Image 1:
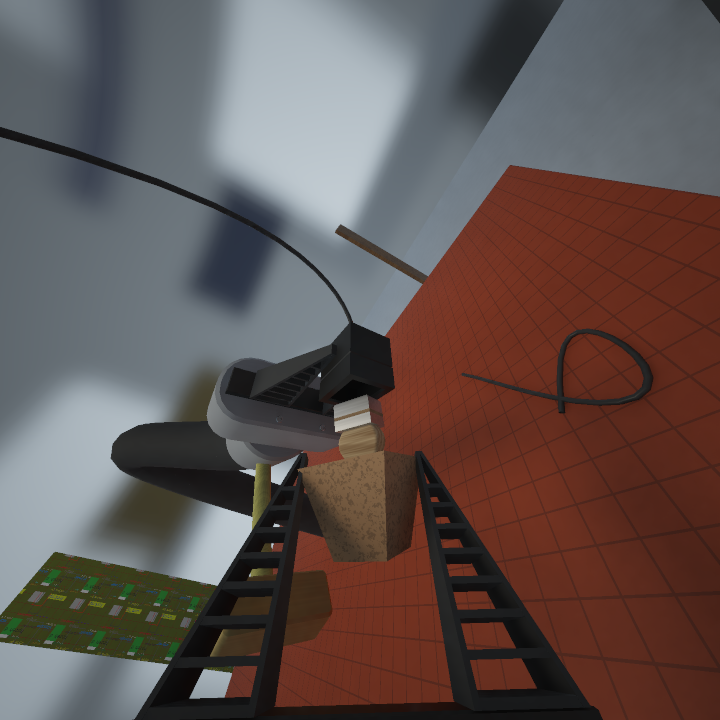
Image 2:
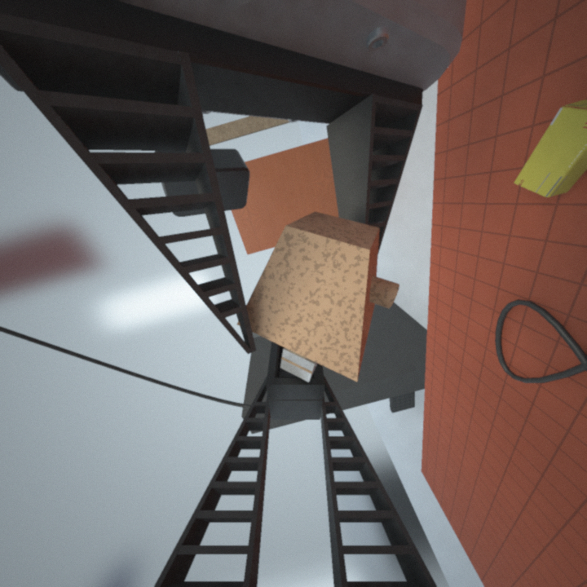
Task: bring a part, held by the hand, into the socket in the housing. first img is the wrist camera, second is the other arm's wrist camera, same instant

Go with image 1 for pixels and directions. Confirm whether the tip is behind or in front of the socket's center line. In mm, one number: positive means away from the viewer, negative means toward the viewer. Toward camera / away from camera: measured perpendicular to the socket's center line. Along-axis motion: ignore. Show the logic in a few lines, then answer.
Image 1: tip at (357, 403), socket at (355, 395)
Image 2: tip at (303, 359), socket at (295, 355)
Let g be the gap along the axis, d the offset away from image 1's camera, and s the offset to the right in image 1
s ≈ 1.0 mm
In image 1 it looks 4.2 mm out along the axis: 0.89 g + 0.45 d = 4.2
In image 2 it looks -1.9 mm out along the axis: 0.63 g - 0.66 d + 0.41 s = -1.9
Solving: g = 2.0 mm, d = 5.4 mm
=> 5.4

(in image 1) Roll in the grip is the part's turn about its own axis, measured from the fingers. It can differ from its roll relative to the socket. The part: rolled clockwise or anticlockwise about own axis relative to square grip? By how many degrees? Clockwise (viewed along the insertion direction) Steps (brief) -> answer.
Across its tip, its midline runs from (342, 407) to (373, 397)
Square in the fingers, that would run from (338, 405) to (375, 401)
So it's rolled about 31° anticlockwise
=> 31 degrees anticlockwise

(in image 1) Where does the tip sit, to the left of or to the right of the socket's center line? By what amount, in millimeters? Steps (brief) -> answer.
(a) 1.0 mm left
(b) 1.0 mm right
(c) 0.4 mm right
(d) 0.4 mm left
Tip at (357, 403), socket at (355, 395)
Gap along the axis ≈ 2.0 mm
Pushed straight in, it lands at (357, 399)
Its miss has a component of 1.9 px to the right
Scale that way ≈ 1.88 px/mm
Offset = 1.9 / 1.88 = 1.0 mm
=> b

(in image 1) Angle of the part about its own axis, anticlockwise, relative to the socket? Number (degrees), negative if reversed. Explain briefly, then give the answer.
Across its tip, its midline runs from (342, 407) to (373, 397)
Matched to the socket, that would run from (347, 409) to (367, 396)
So it's rolled about 25° clockwise
=> -25

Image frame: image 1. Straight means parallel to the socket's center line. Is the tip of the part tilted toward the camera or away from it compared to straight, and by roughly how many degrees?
Toward the camera, 6°

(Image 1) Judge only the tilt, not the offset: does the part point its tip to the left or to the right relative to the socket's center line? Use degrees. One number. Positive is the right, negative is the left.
-6

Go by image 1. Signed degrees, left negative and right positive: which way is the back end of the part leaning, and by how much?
+6°
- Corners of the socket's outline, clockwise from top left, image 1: (329, 399), (353, 380), (382, 389), (357, 406)
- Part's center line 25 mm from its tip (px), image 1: (362, 451)
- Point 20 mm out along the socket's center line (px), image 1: (355, 432)
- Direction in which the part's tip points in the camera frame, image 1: [-0.11, -0.87, 0.48]
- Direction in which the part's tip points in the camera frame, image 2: [-0.14, 0.80, 0.58]
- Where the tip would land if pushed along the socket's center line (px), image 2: (303, 361)

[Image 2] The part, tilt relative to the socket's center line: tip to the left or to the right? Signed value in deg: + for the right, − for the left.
-8

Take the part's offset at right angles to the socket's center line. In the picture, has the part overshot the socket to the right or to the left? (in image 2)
It has overshot to the right.

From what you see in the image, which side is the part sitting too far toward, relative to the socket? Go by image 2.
The right
